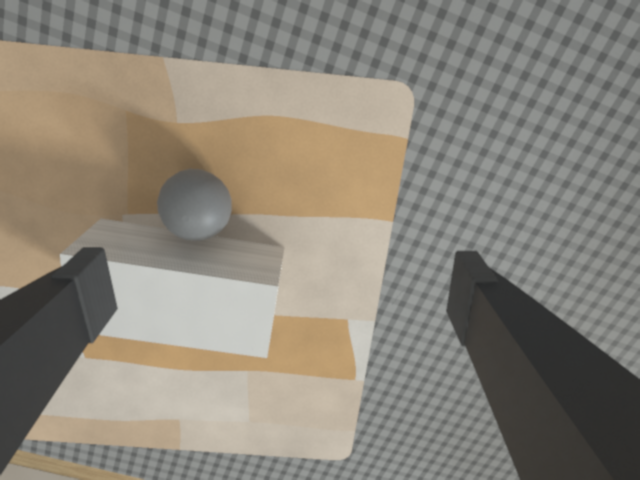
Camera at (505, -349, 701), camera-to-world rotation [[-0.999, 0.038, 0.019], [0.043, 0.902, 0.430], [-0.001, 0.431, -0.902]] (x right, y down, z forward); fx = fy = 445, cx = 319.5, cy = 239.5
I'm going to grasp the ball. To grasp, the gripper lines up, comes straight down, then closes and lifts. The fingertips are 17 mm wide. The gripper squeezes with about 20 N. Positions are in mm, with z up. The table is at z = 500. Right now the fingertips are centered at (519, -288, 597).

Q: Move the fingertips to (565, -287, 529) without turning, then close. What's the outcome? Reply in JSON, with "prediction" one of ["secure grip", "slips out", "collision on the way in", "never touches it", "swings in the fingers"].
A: {"prediction": "slips out"}
